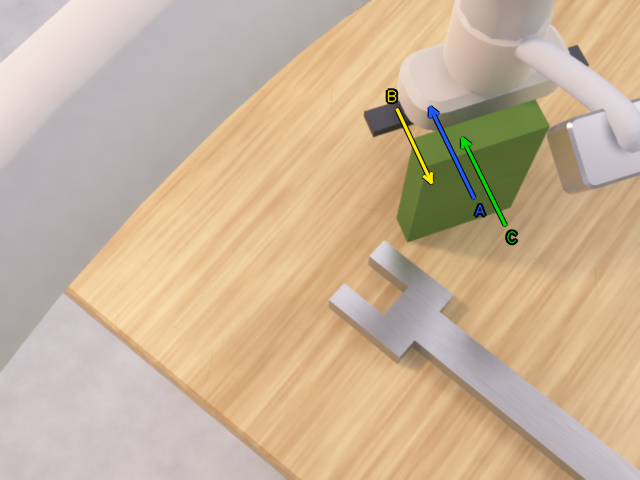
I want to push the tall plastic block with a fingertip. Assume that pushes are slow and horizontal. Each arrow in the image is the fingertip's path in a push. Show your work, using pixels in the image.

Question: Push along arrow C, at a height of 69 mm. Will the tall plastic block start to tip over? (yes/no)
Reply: Center of mass: [466, 176]
Path: [505, 224] to [462, 138]
The push is 69 mm up, and the edge of the base is 9 mm past the center of mass.
Tipping takes table friction over about 0.1, and most tables have more.
Answer: yes
